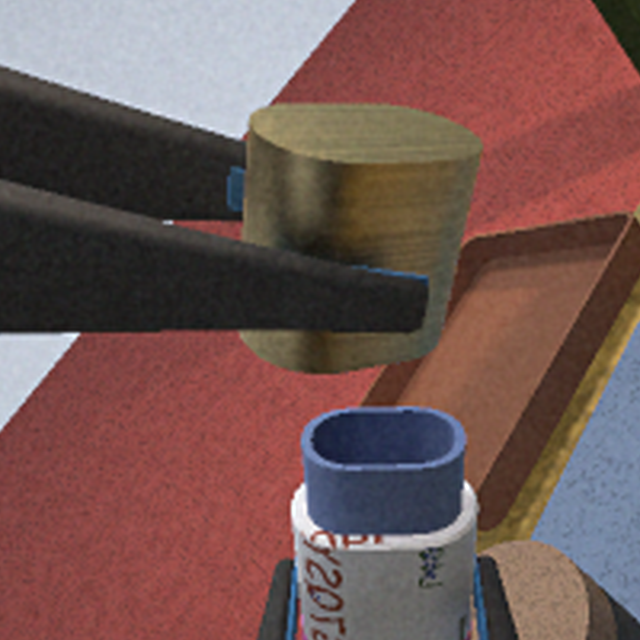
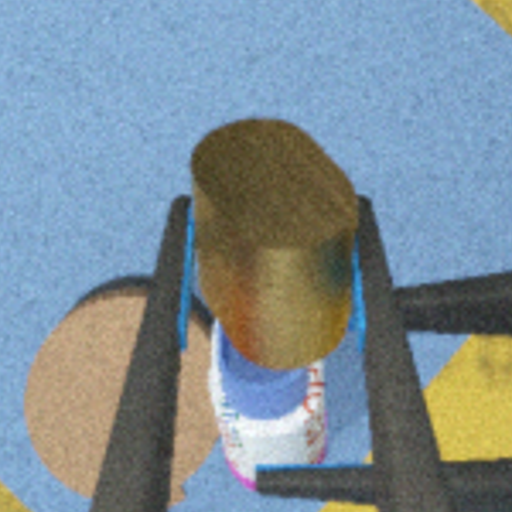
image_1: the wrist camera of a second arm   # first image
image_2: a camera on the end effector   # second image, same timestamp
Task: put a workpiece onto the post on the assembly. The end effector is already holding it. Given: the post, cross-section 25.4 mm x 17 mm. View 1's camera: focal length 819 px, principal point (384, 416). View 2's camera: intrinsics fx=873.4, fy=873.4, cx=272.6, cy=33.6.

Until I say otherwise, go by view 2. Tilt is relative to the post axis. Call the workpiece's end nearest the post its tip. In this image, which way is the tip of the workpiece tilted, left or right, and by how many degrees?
Left, 4 degrees
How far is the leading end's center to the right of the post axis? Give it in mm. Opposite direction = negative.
2.4
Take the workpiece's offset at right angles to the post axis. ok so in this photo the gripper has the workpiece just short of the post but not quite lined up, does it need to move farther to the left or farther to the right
farther to the left
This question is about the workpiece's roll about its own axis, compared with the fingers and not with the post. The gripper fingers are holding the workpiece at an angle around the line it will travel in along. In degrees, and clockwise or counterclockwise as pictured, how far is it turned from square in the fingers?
30 degrees, counterclockwise
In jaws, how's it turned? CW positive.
-30°
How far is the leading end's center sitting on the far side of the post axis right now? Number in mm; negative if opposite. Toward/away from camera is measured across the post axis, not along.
-5.9
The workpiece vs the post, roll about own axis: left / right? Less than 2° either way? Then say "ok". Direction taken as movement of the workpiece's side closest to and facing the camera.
right
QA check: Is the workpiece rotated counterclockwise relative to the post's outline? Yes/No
Yes
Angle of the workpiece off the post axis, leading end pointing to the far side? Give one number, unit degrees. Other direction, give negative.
-9
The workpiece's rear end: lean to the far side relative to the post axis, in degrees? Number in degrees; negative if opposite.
9
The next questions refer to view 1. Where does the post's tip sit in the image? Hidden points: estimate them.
(383, 436)
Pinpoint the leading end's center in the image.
(341, 329)
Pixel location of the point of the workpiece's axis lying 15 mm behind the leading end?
(355, 228)
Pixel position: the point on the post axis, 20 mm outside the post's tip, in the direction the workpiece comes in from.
(380, 320)
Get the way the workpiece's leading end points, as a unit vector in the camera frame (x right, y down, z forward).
[-0.15, 0.80, 0.58]
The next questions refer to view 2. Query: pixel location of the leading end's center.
(271, 297)
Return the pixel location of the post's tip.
(261, 324)
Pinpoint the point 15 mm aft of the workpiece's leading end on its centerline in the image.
(271, 235)
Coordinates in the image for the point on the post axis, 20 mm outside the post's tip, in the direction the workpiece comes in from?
(253, 269)
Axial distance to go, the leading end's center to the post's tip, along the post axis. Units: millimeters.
20.2 mm
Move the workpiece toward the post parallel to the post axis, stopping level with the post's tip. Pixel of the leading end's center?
(278, 352)
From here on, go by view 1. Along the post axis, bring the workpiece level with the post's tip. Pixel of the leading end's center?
(347, 448)
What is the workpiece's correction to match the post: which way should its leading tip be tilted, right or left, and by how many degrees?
Right, 10 degrees
